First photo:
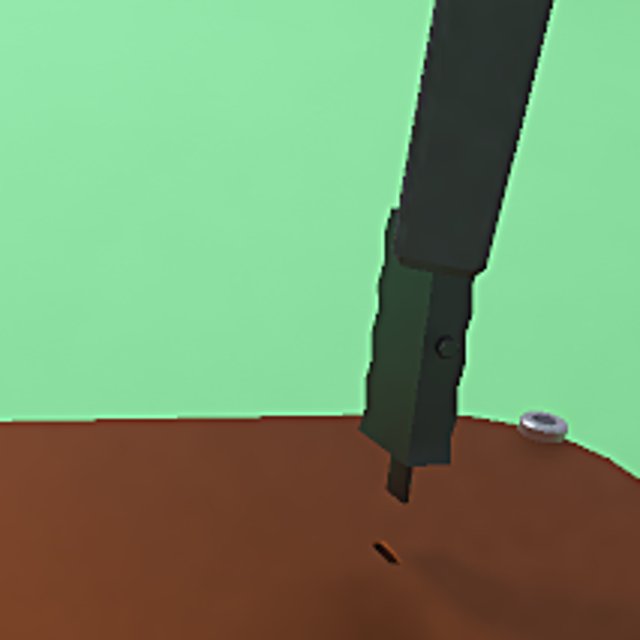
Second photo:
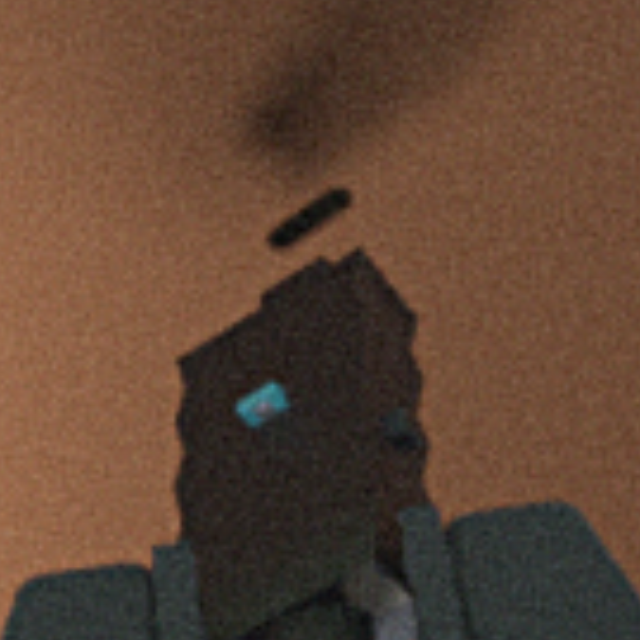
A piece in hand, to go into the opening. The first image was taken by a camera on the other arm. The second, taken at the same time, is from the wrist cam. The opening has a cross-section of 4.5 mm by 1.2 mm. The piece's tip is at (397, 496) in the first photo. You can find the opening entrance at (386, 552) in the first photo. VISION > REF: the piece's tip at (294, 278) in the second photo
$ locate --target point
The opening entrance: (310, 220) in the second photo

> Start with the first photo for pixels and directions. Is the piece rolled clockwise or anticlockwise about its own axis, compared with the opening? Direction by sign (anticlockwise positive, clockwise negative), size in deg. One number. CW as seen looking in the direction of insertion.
0
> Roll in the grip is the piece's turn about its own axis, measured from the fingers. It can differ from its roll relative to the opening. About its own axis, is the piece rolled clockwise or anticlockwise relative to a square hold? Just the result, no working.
Anticlockwise
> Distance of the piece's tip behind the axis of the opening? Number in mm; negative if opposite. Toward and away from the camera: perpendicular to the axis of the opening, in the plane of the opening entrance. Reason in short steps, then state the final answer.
The first photo: leading end at (397, 496), opening at (386, 552)
The second photo: leading end at (294, 278), opening at (310, 220)
Let g be the gap along the axis, d the offset away from the first photo's camera, and s the offset to the right in the first photo
s ≈ -0.1 mm
In the first photo it looks 5.5 mm out along the axis: 0.9 g + 0.44 d = 5.5
In the second photo it looks -1.3 mm across the axis (right is positive): -0.99 d + 0.13 s = -1.3
Solving: g = 5.5 mm, d = 1.3 mm
Answer: 1.3
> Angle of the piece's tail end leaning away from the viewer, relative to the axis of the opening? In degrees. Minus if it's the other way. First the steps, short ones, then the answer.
If it were straight, the piece would be seen about 65° from end-on
It's seen about 70° from end-on
Its tail end leans 70 - 65 = 5° away from the viewer, so its leading end points toward the viewer
Answer: 5
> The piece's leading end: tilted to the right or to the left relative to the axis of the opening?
Right
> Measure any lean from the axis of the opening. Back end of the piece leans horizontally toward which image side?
Left
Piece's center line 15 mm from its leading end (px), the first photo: (417, 350)
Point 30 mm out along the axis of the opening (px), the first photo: (446, 269)
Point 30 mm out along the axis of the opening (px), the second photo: (389, 554)
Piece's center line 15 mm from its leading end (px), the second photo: (300, 463)
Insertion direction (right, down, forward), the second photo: [-0.09, -0.47, 0.88]
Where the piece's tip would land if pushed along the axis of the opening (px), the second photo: (283, 225)
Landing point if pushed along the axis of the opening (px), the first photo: (386, 546)
